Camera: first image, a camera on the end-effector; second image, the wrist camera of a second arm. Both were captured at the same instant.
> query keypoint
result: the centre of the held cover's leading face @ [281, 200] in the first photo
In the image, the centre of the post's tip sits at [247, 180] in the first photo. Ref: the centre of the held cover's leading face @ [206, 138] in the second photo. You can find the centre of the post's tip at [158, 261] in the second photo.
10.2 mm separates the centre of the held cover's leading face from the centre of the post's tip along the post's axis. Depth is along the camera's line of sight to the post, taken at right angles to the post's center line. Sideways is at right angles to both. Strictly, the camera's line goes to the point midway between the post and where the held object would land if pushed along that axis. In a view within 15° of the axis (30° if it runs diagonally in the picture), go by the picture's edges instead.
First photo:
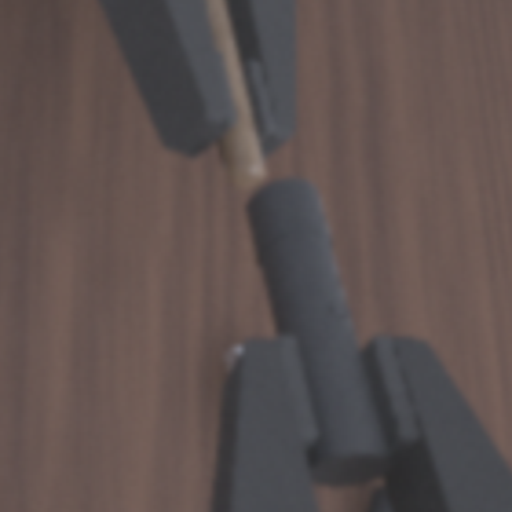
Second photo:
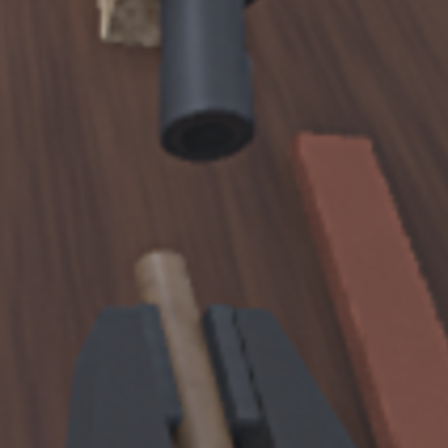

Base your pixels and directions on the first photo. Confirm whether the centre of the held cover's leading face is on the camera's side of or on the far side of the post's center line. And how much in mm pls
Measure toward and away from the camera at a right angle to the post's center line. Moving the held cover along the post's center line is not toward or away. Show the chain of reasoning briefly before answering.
The first photo: leading end at [281, 200], post at [247, 180]
The second photo: leading end at [206, 138], post at [158, 261]
Let g be the gap along the axis, d the offset away from the first photo's camera, and s the offset to the right in the first photo
s ≈ 3.8 mm
In the first photo it looks 3.9 mm out along the axis: 0.86 g + 0.52 d - 0.01 s = 3.9
In the second photo it looks 7.7 mm across the axis (right is positive): -0.96 d - 0.29 s = 7.7
Solving: g = 10.1 mm, d = -9.2 mm
Answer: camera's side, 9.2 mm

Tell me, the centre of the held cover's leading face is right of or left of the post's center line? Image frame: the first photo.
right

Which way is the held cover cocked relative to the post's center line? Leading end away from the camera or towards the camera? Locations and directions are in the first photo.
away
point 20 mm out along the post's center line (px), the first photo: [274, 296]
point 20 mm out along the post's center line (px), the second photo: [126, 128]
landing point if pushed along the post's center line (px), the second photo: [228, 210]
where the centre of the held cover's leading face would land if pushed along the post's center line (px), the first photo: [266, 140]

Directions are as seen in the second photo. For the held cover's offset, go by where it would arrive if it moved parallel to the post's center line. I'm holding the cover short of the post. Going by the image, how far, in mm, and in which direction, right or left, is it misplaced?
7.9 mm, right

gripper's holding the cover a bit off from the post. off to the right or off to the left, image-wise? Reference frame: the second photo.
to the right
